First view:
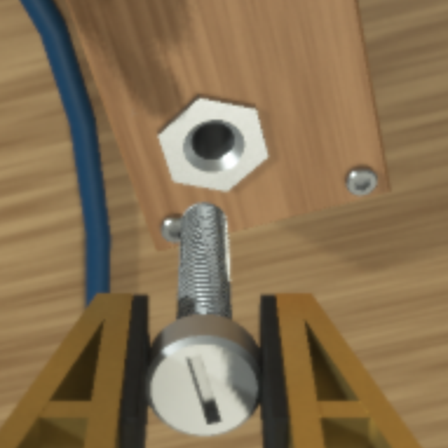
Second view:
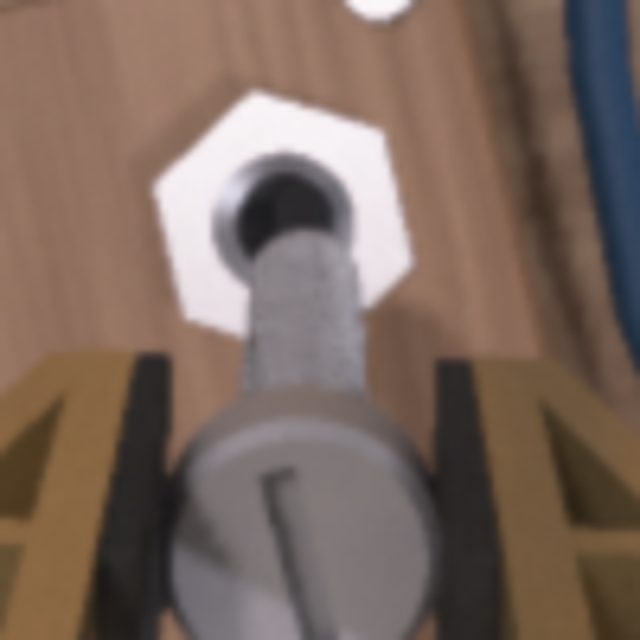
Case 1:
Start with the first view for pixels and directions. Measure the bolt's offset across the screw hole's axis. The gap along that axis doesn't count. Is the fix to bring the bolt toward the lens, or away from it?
Away from the lens, 3.7 mm.
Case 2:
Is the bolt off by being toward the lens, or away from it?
Toward the lens, 3.7 mm.
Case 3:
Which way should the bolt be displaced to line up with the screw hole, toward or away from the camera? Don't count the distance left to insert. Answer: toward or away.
away
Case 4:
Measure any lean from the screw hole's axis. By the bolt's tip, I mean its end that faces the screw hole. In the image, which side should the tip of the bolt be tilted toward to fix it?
Left
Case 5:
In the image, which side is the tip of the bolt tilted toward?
Right
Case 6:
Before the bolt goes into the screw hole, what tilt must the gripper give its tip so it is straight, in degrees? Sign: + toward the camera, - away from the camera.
+13.7°
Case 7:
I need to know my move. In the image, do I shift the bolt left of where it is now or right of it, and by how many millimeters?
Right of it, 3.9 mm
